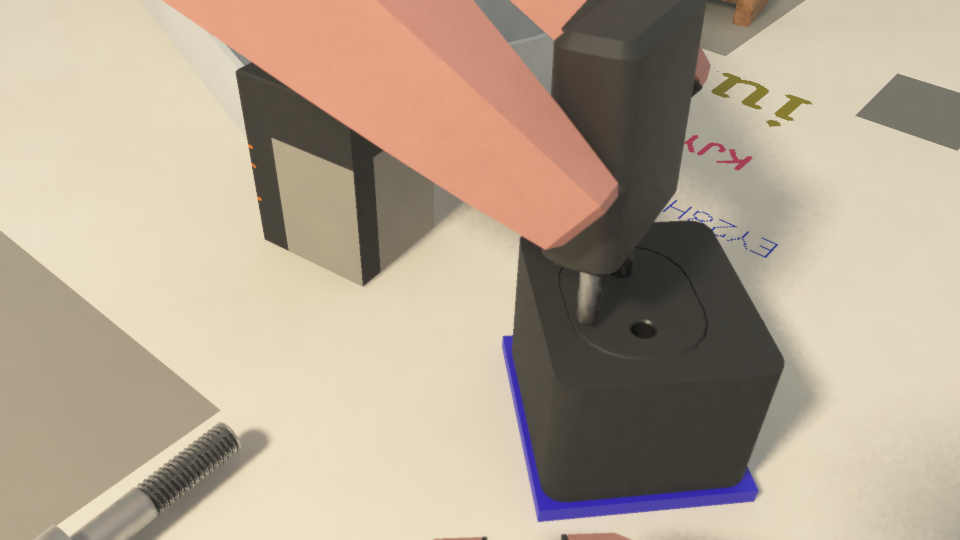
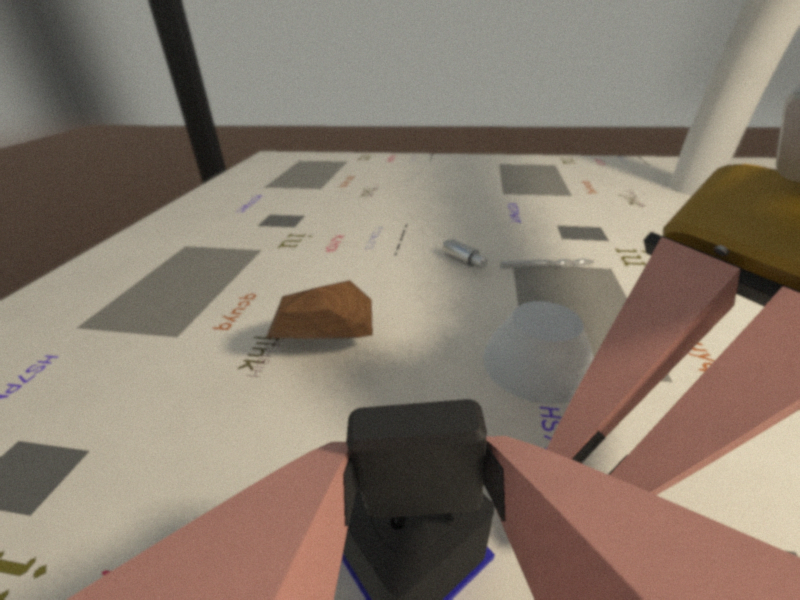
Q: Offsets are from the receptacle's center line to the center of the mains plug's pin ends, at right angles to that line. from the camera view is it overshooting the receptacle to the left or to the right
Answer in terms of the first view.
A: to the left

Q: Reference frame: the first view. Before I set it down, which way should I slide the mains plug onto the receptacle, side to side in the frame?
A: Right

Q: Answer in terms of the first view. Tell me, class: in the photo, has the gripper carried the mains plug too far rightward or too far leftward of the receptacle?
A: It has carried it too far leftward.

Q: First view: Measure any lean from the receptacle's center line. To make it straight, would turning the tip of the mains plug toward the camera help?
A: No

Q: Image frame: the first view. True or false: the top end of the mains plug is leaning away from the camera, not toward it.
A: True

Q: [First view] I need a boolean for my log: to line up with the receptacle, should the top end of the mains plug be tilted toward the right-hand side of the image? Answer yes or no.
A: yes

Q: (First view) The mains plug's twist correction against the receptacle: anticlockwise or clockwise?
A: The twist correction is anticlockwise.

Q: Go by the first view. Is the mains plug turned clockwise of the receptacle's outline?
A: Yes.

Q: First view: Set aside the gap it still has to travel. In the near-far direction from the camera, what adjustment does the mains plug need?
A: Move it farther from the camera.

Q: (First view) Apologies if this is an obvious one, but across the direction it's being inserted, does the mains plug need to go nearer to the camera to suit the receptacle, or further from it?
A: further

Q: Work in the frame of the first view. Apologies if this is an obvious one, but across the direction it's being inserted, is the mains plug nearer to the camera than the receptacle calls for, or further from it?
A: nearer
